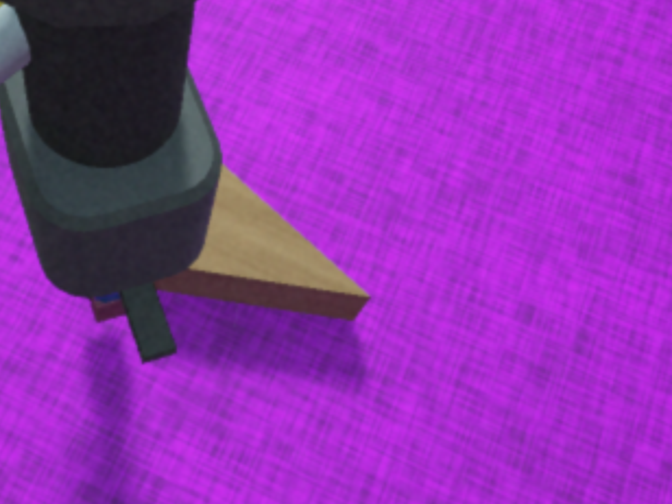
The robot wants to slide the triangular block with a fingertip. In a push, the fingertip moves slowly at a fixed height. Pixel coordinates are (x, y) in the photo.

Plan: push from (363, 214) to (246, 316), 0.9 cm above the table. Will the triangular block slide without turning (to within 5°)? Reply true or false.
false
